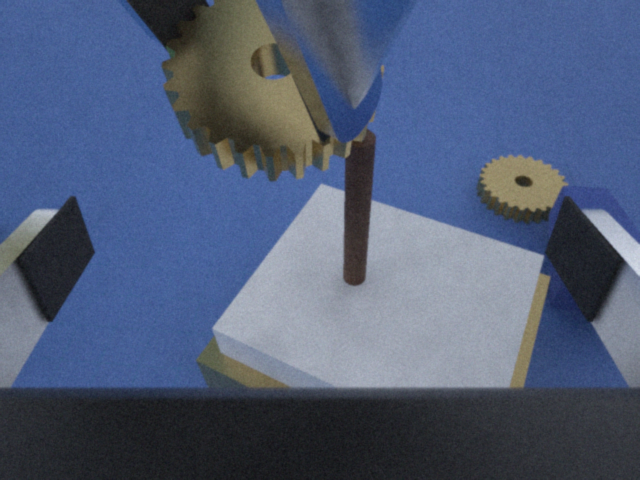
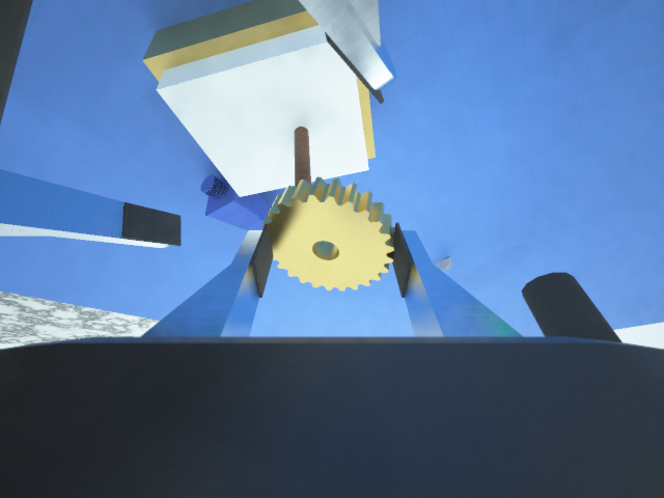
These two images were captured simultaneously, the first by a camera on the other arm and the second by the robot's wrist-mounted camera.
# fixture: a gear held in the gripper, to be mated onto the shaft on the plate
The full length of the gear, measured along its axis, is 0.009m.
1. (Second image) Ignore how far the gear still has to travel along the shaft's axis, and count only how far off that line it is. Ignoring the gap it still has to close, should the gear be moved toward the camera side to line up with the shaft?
No

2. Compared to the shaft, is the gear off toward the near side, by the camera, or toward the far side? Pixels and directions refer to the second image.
Toward the near side, 18.0 mm.

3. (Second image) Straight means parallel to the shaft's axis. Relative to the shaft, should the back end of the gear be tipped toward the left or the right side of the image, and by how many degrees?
Toward the right side, 15 degrees

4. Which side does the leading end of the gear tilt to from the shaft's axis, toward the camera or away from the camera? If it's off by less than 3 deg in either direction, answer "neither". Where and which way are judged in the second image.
away

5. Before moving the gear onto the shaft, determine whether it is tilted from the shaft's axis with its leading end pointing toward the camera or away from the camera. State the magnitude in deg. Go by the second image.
14 deg away

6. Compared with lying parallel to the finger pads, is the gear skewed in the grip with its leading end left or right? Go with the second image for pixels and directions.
right
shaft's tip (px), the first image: (360, 133)
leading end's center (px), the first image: (276, 91)
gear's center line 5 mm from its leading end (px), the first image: (275, 75)
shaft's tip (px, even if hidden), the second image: (304, 223)
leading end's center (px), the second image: (330, 231)
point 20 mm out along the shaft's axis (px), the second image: (305, 265)
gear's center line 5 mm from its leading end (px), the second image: (328, 241)
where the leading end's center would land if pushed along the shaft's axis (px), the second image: (327, 195)
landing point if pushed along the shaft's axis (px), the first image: (282, 153)

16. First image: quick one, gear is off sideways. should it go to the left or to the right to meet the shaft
to the right

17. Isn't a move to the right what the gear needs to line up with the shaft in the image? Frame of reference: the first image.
Yes
